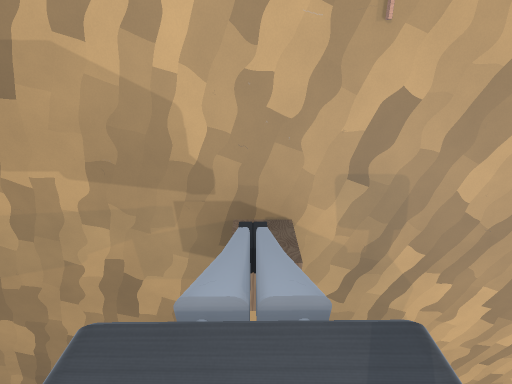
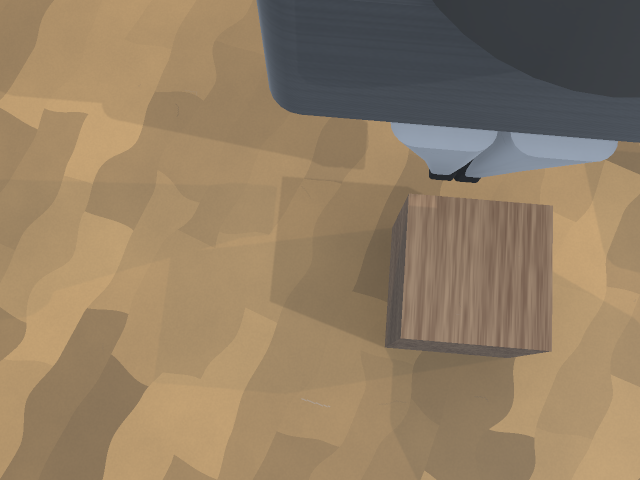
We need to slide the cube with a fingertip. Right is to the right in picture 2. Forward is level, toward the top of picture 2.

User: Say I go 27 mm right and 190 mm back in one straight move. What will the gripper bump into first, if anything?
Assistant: The cube
